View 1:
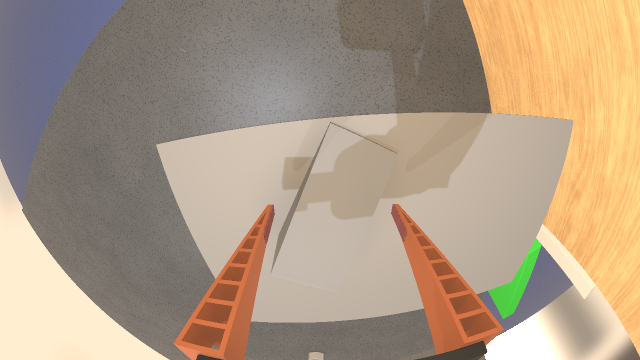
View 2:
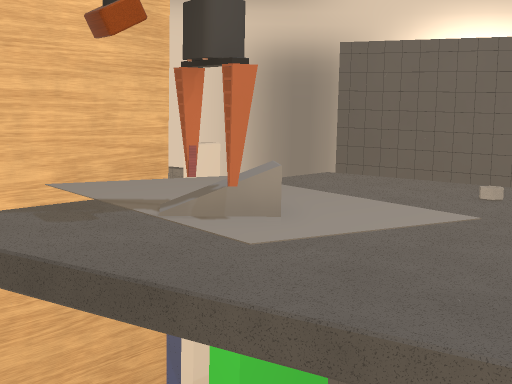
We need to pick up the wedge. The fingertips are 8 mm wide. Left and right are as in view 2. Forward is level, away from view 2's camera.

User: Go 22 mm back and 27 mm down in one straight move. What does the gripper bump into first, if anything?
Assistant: The wedge
